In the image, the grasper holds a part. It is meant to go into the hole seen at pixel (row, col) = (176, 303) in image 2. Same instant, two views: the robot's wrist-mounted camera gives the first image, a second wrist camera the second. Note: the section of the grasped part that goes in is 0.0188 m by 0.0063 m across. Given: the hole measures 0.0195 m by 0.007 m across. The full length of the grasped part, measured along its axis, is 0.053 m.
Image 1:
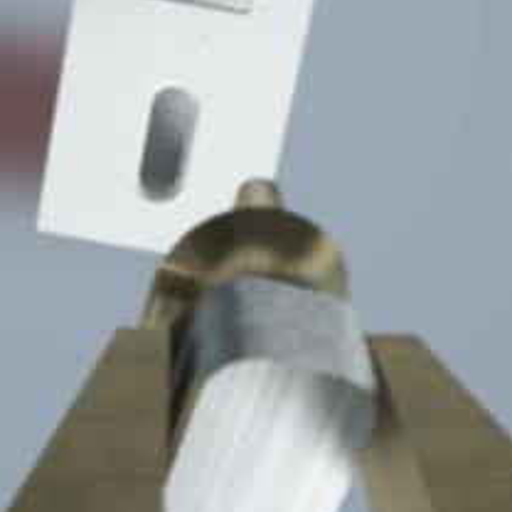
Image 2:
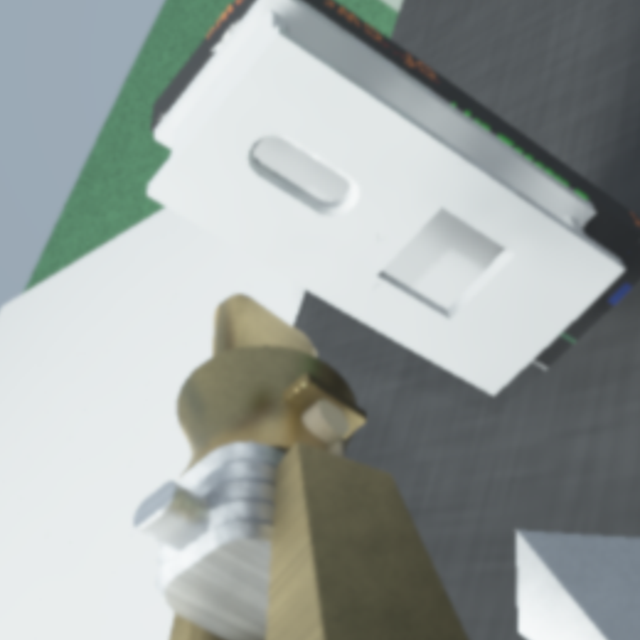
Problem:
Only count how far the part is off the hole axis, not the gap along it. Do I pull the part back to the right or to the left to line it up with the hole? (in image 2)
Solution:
right
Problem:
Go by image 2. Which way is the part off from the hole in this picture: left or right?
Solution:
left
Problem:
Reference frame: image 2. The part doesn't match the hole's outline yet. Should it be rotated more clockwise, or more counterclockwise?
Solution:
It should be rotated more counterclockwise.
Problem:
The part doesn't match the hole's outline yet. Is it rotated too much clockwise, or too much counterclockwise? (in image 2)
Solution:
It's rotated too much clockwise.
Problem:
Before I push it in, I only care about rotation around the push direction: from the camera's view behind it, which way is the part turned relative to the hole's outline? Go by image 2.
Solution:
Clockwise
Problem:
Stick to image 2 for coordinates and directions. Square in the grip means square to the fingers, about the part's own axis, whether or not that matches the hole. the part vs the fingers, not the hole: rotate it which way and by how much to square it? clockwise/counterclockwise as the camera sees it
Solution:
counterclockwise, 14°
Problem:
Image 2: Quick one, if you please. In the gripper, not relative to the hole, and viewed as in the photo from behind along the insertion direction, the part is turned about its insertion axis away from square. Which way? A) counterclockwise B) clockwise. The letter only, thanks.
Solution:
B
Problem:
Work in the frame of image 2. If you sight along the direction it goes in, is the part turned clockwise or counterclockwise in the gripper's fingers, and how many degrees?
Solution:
Clockwise, 14 degrees
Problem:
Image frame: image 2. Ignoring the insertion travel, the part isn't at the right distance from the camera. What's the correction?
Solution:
Bring it closer to the camera.
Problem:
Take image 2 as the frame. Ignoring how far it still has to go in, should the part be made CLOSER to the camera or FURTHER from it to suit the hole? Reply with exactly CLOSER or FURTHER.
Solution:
CLOSER
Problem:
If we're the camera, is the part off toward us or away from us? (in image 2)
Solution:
away from us
